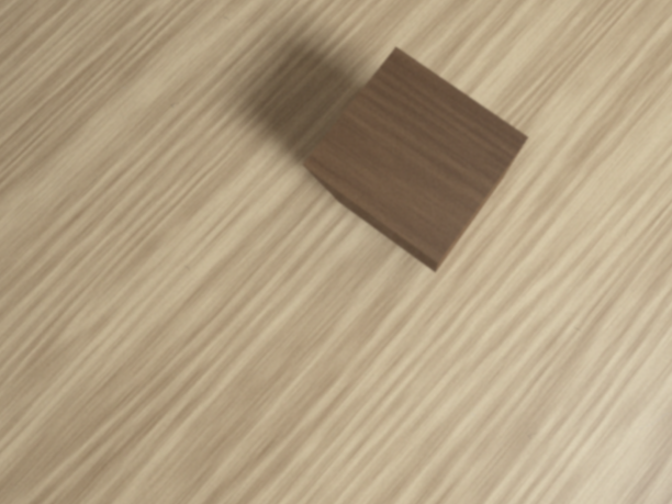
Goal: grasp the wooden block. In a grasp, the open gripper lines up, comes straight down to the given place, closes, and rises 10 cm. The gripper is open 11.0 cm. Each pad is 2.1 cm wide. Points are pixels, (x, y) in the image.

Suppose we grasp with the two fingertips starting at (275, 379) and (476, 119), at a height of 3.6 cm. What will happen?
It's held firmly, and lifts cleanly.
